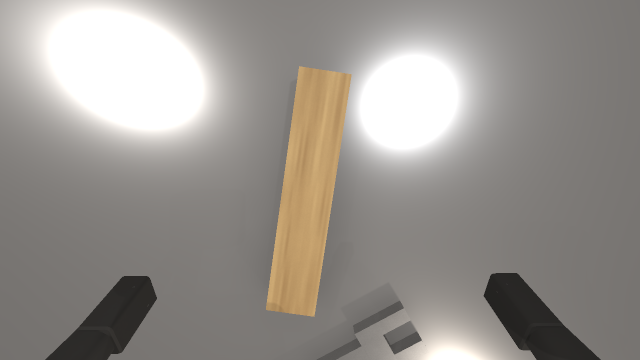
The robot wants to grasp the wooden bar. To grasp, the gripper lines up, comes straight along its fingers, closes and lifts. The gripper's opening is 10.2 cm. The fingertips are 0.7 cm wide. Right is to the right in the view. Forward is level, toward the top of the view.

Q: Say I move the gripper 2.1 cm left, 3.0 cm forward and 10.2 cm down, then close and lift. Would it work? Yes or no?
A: Yes

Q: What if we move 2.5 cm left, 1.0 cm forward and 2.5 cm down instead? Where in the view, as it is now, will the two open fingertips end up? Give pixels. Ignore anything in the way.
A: (126, 232) and (386, 230)

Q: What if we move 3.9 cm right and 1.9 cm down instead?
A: (289, 263) and (559, 261)

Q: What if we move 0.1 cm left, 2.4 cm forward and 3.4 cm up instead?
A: (24, 248) and (600, 244)

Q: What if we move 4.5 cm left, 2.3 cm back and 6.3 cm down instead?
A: (142, 273) and (330, 272)

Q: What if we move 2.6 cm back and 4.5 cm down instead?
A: (213, 294) and (426, 292)

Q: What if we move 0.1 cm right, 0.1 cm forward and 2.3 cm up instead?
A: (97, 332) and (552, 328)

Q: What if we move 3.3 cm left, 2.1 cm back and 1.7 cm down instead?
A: (97, 319) and (368, 317)
